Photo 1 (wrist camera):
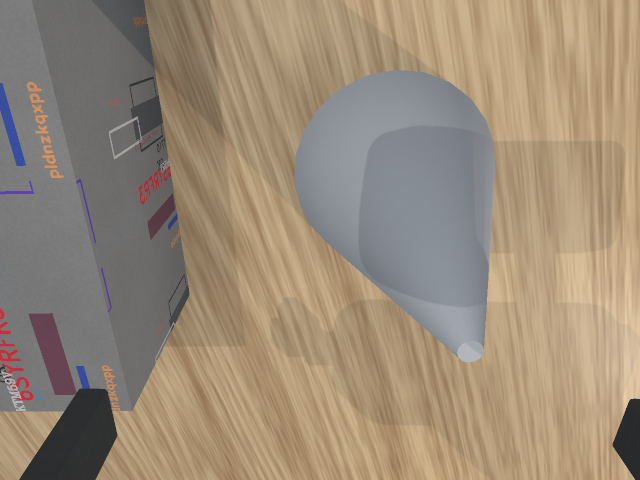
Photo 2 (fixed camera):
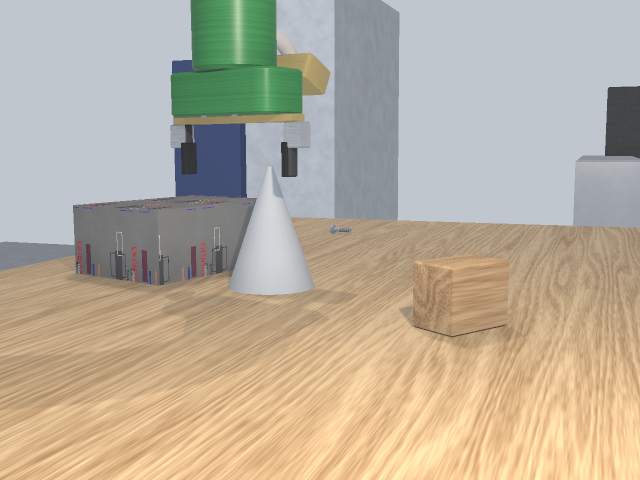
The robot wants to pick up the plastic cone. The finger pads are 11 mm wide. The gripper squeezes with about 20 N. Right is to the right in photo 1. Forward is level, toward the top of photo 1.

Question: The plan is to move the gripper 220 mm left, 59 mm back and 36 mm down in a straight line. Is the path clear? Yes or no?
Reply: Yes
